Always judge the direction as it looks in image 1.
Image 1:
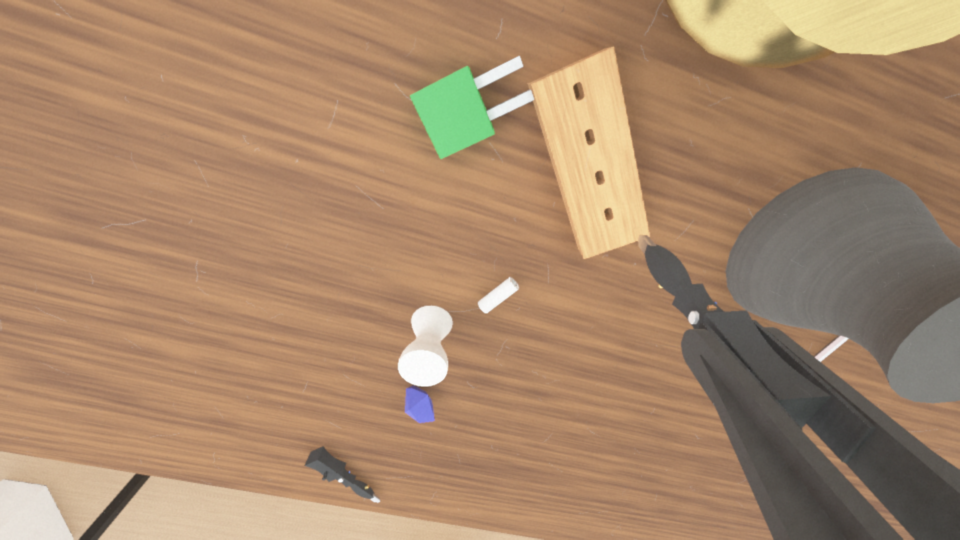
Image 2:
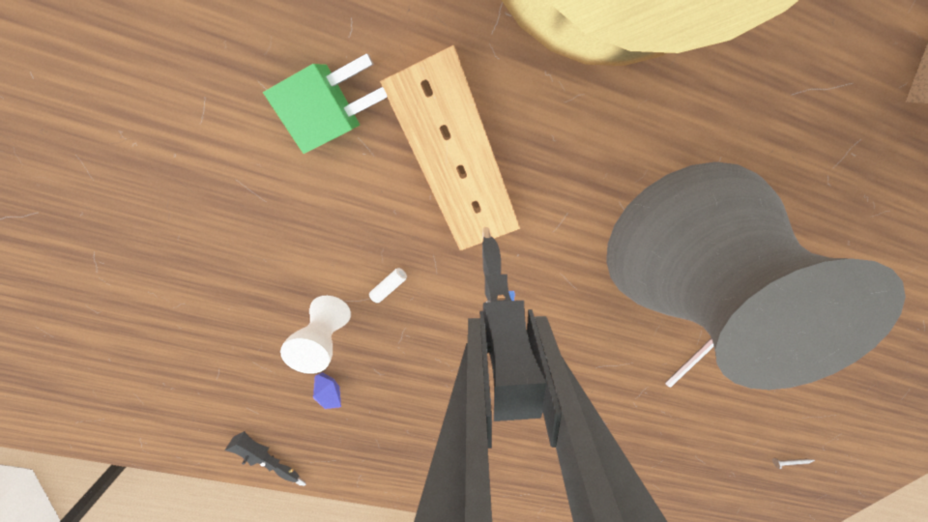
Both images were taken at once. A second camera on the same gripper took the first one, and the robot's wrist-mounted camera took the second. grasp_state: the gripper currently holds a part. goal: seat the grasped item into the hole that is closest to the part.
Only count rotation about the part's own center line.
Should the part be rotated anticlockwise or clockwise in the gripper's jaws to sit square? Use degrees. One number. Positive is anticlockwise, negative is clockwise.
0
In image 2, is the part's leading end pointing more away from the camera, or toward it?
away
